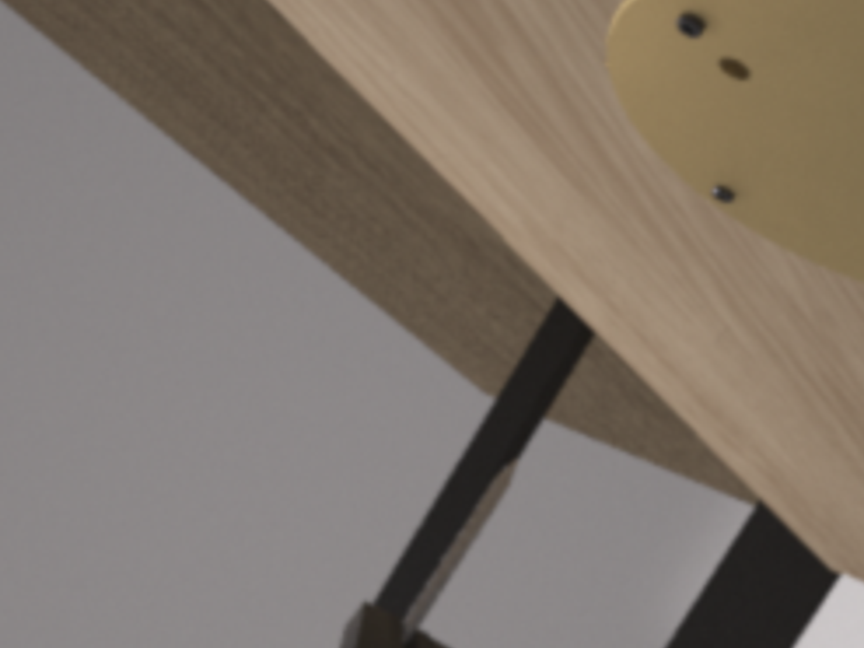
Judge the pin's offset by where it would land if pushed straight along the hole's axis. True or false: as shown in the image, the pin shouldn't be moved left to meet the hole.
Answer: False
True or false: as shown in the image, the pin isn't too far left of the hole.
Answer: True
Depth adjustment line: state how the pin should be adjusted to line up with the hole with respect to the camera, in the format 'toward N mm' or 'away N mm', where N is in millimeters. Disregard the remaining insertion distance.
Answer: away 4 mm
